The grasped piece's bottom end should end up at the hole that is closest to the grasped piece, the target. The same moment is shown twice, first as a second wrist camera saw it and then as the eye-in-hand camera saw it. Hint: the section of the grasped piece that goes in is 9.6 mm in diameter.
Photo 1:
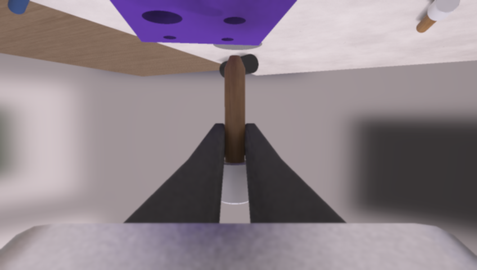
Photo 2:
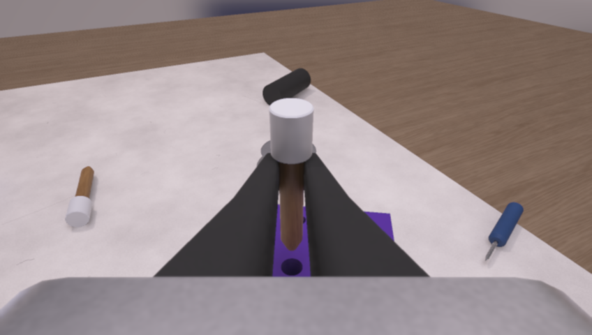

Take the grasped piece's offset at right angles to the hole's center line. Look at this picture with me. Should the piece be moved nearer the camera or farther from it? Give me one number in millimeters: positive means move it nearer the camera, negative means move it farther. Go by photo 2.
-2.9 mm
